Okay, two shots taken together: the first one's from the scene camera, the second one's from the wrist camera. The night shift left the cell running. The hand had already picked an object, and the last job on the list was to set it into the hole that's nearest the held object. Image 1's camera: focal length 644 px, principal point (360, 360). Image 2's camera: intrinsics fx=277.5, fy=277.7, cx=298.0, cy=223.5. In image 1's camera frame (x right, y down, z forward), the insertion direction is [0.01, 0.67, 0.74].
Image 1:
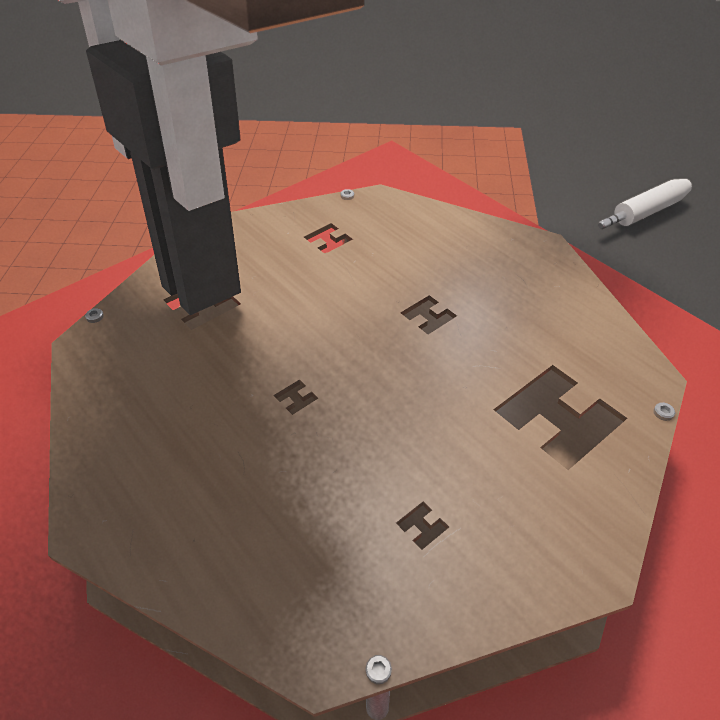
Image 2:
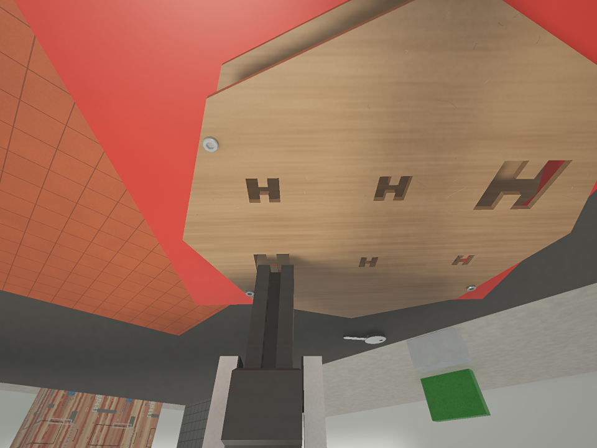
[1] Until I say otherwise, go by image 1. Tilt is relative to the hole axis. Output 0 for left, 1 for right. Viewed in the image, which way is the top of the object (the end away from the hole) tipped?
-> 1
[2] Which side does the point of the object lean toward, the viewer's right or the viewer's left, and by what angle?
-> The viewer's left, 3°
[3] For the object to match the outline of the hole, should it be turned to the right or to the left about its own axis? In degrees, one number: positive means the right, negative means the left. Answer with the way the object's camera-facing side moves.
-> 0
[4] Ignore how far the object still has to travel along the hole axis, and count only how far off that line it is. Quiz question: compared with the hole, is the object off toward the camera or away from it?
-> Toward it
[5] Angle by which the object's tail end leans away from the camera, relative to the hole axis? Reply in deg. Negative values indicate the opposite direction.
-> 3
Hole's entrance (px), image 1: (202, 301)
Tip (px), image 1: (201, 289)
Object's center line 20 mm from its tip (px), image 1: (190, 230)
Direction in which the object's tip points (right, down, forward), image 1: [-0.03, 0.72, 0.70]
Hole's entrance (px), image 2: (272, 264)
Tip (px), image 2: (276, 275)
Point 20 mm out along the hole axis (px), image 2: (270, 301)
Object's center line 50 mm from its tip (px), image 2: (268, 391)
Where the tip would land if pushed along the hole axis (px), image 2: (277, 264)
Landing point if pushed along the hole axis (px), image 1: (205, 305)
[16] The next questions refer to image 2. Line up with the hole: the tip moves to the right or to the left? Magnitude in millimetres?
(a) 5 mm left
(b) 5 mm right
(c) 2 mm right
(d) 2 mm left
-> d
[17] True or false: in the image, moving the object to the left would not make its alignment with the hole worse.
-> True
